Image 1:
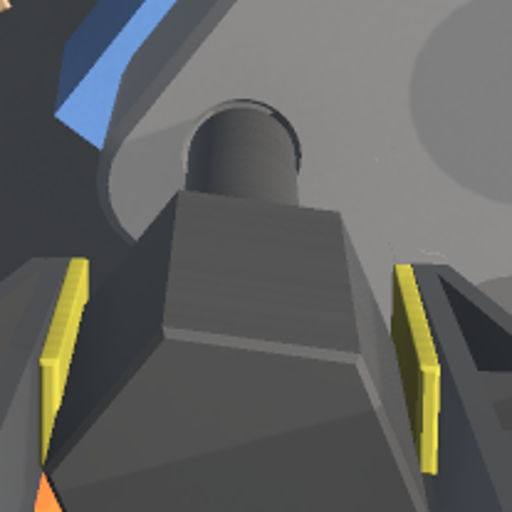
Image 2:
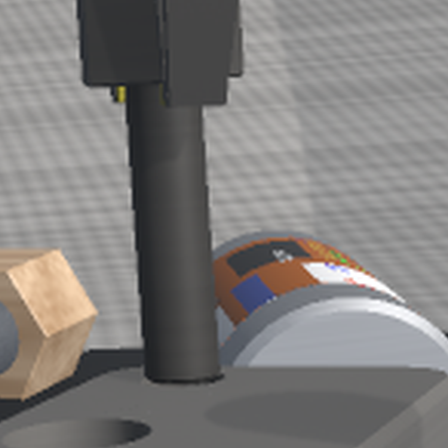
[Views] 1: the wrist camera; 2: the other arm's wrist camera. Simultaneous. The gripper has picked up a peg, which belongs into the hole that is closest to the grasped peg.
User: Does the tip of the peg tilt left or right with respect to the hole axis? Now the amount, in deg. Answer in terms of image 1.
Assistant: 0°
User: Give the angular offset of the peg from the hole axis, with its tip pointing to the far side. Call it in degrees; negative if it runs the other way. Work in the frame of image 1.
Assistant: 0
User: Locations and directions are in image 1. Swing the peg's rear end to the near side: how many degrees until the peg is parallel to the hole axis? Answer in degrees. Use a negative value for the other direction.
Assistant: 0
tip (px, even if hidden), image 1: x=241, y=156
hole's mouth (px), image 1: x=241, y=156
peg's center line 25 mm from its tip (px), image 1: x=240, y=246
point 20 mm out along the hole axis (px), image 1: x=240, y=225
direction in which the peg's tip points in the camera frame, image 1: [0.02, -0.21, 0.98]
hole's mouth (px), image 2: x=182, y=379
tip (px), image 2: x=182, y=378
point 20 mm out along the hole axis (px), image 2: x=173, y=240
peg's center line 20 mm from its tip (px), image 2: x=173, y=239
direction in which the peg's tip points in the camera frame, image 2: [0.08, 0.99, 0.09]
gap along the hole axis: 0.2 mm
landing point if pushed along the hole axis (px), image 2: x=182, y=379
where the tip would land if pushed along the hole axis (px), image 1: x=241, y=156
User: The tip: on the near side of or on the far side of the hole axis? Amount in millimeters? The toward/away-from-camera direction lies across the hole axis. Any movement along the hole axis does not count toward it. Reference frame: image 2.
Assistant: 0.0 mm
